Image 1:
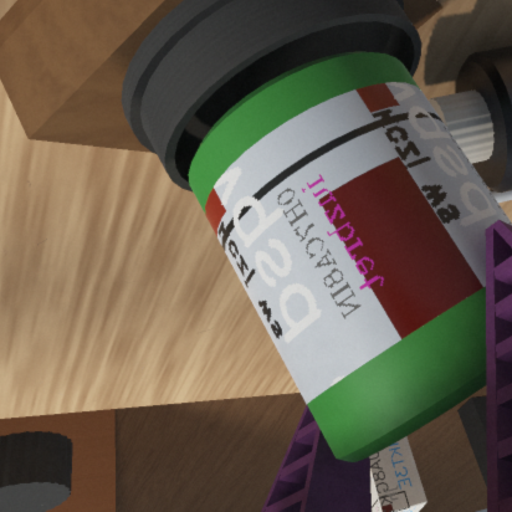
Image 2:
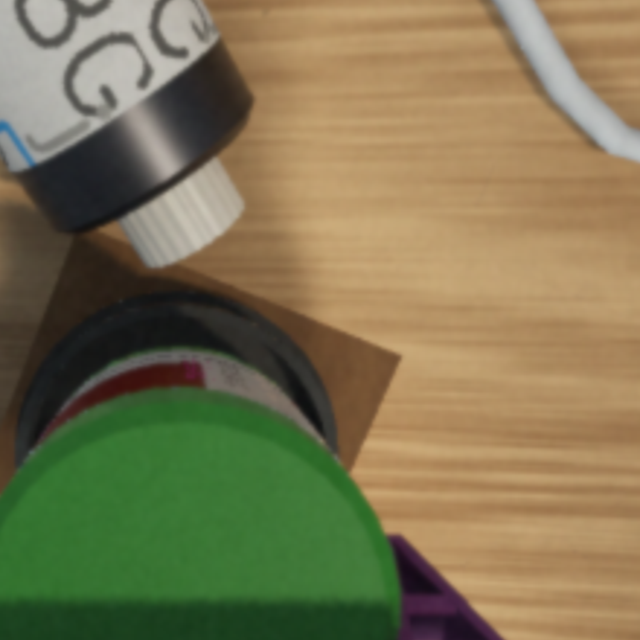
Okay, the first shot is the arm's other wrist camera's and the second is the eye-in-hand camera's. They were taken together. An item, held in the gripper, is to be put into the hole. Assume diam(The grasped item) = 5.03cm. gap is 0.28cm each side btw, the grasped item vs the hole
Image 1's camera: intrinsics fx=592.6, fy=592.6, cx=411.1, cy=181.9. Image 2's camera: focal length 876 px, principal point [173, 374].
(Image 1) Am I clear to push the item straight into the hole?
Yes. It's lined up and straight, so slide it straight in.
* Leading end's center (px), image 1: [300, 126]
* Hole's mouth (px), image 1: [303, 114]
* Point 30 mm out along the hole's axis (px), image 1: [375, 231]
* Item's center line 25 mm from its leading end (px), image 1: [360, 225]
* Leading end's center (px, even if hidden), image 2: [179, 482]
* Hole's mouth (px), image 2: [176, 466]
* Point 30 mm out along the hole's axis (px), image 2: [177, 515]
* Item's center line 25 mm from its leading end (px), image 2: [180, 524]
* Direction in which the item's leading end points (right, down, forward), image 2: [0.00, -0.14, 0.99]
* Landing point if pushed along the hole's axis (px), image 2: [179, 478]
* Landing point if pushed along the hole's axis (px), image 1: [294, 116]
